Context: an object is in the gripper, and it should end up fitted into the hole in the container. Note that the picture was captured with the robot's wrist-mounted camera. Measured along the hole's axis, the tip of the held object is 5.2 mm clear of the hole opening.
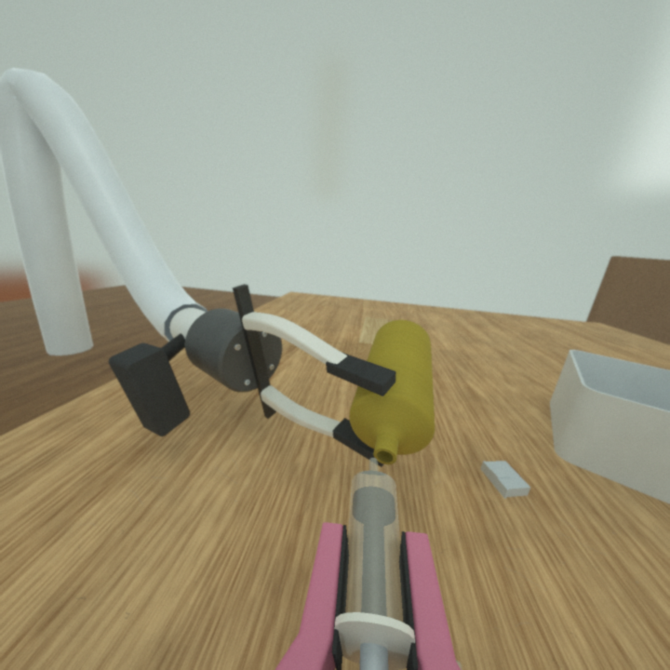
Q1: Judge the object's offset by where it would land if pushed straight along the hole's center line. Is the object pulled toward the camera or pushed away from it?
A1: pulled
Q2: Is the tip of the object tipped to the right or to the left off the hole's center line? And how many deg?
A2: 9.7° left
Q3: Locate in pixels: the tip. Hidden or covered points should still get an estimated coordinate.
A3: (373, 460)
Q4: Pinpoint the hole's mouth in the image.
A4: (385, 456)
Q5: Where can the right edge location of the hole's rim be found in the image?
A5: (393, 459)
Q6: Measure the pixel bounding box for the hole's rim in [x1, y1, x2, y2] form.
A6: [376, 450, 393, 462]
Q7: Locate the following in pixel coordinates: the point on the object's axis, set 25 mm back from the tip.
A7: (373, 519)
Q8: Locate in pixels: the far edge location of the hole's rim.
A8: (384, 461)
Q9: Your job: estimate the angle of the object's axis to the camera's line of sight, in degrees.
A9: 54.4
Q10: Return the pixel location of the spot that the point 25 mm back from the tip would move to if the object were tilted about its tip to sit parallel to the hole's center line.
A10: (362, 516)
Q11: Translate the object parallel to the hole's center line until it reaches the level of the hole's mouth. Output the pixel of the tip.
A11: (375, 451)
